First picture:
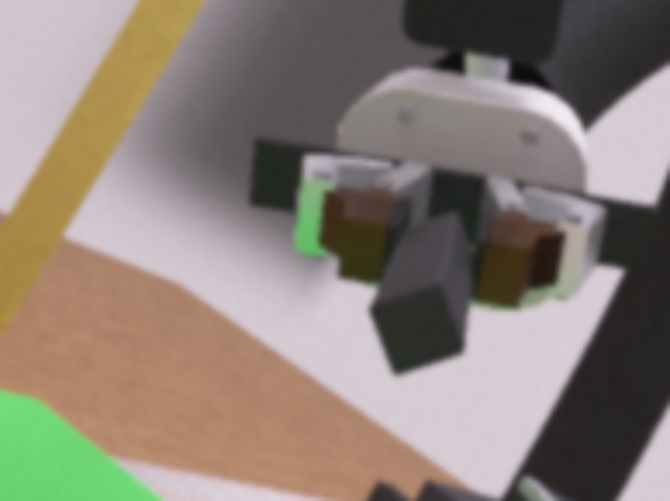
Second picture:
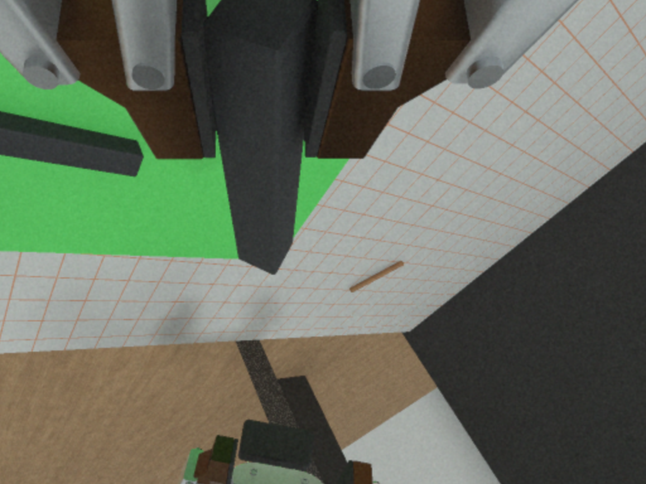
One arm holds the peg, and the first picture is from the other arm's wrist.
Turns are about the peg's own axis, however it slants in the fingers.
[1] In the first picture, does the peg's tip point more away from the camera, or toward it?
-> Toward
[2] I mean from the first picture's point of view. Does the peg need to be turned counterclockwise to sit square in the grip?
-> No
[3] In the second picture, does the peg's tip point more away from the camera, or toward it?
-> Away
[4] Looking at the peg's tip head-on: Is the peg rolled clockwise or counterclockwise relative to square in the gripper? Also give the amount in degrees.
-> Counterclockwise, 28 degrees
